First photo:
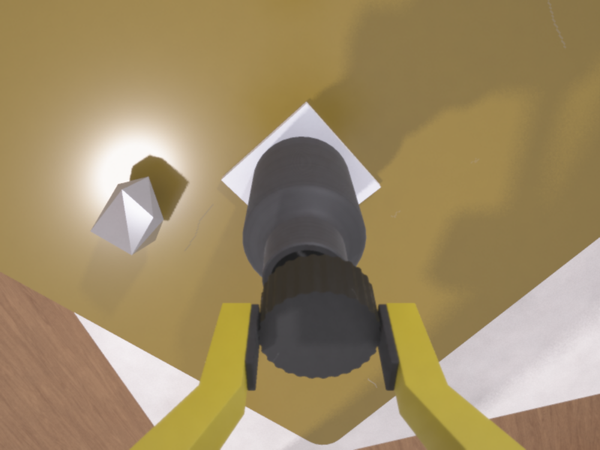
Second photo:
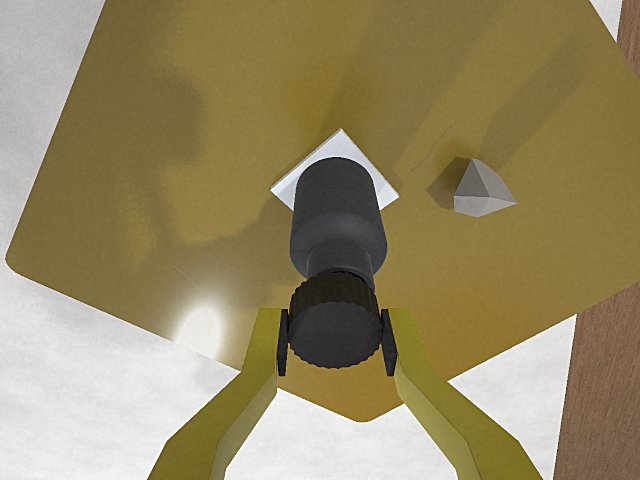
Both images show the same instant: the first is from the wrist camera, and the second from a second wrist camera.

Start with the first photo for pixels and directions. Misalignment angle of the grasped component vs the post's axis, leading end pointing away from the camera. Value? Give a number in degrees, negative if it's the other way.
-5
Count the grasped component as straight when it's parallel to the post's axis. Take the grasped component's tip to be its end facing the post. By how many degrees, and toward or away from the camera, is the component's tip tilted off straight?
5 degrees, toward the camera.
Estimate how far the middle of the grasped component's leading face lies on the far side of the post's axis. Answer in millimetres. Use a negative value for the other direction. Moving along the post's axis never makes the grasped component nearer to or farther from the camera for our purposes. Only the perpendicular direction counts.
0.8
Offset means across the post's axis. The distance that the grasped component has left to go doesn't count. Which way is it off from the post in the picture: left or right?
Right
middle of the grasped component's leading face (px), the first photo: (317, 299)
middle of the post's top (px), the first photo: (306, 281)
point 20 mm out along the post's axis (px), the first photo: (308, 320)
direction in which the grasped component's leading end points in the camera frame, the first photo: [0.00, -0.54, 0.84]
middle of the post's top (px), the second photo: (340, 292)
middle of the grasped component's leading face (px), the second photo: (333, 306)
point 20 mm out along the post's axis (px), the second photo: (342, 329)
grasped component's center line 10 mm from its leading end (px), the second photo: (334, 324)
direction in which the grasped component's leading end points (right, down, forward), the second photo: [0.00, -0.54, 0.84]
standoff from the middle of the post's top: 9.0 mm
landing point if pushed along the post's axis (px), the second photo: (332, 291)
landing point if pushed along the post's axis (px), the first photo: (316, 282)
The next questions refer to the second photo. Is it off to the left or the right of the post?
left
